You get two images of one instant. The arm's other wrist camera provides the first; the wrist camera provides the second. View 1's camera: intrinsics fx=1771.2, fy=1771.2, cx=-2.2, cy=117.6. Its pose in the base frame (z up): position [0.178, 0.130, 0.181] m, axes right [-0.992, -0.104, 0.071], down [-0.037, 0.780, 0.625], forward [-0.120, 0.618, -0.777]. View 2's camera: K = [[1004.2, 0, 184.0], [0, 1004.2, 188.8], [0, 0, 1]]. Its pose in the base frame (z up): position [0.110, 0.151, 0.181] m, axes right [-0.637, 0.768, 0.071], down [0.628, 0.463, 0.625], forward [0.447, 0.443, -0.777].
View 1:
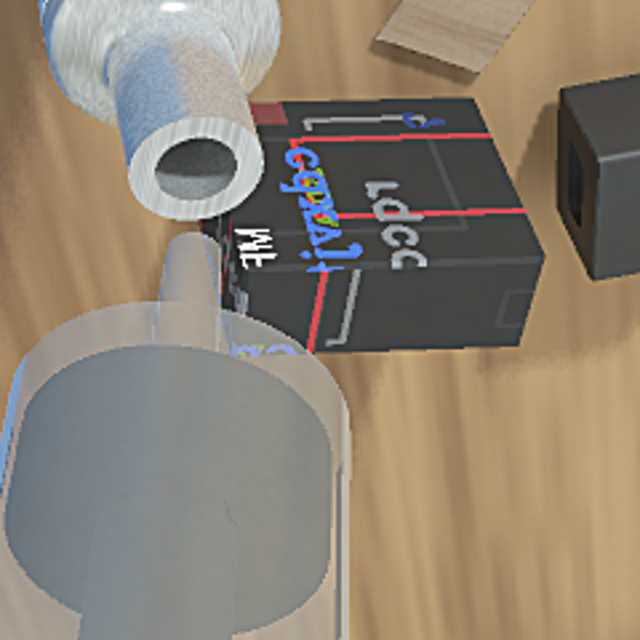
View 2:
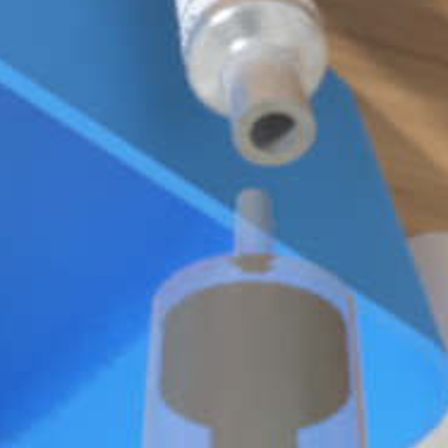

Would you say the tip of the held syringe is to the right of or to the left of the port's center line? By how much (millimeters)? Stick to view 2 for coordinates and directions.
3.7 mm left
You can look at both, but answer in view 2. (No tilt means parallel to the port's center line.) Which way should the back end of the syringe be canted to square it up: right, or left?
It should be canted right.
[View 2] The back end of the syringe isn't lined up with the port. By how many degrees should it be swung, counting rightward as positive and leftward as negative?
+9°
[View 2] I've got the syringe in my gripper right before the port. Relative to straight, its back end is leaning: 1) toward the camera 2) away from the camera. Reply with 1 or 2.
2
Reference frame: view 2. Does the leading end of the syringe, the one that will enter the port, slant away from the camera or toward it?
toward
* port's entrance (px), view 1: (196, 169)
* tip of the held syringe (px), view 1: (194, 252)
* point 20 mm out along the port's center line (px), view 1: (249, 388)
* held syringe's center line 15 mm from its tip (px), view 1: (175, 438)
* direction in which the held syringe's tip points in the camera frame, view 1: [0.15, -0.63, 0.76]
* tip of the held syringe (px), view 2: (253, 199)
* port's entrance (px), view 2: (274, 133)
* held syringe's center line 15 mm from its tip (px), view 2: (253, 323)
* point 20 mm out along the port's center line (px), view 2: (303, 253)
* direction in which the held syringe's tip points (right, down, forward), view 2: [0.04, -0.77, 0.64]
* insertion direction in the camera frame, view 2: [-0.07, -0.63, 0.78]
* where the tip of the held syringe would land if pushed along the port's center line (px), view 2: (240, 134)
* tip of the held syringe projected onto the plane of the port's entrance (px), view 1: (167, 135)
